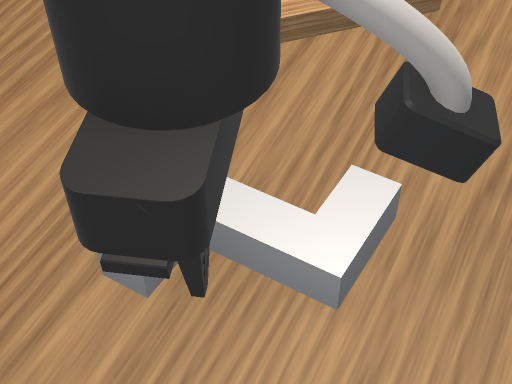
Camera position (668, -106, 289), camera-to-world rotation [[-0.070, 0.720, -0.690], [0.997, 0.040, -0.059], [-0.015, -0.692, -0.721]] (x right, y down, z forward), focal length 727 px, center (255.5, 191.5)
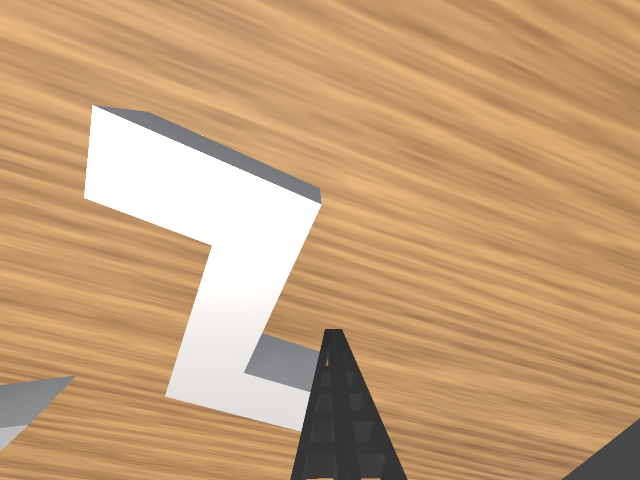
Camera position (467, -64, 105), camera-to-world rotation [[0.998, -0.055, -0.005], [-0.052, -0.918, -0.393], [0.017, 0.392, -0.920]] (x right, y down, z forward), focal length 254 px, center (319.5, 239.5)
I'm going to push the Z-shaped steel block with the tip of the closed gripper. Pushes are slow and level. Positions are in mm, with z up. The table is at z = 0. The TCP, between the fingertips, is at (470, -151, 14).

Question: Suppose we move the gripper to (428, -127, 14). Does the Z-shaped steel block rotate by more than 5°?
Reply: No
